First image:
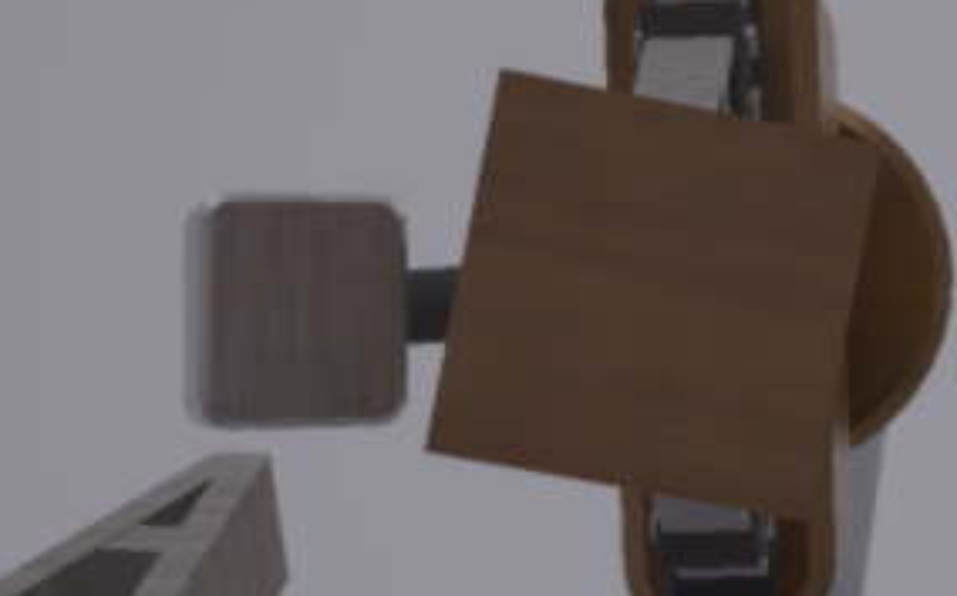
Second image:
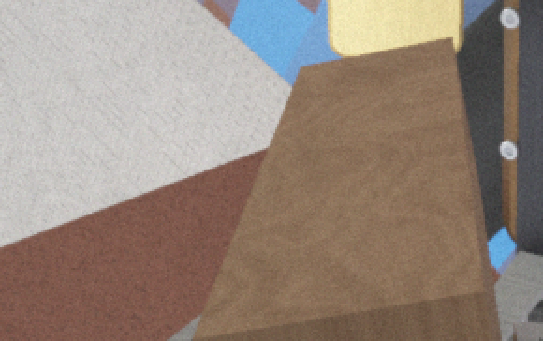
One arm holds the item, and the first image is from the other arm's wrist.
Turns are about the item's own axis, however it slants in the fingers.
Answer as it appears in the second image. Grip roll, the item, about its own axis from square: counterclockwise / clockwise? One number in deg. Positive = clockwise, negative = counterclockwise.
-13

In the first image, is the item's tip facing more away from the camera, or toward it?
Toward

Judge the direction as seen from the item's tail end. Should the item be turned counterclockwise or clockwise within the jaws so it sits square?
Clockwise

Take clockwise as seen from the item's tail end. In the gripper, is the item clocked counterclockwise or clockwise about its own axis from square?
Counterclockwise

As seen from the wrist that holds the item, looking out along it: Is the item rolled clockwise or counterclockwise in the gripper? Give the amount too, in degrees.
Counterclockwise, 13 deg
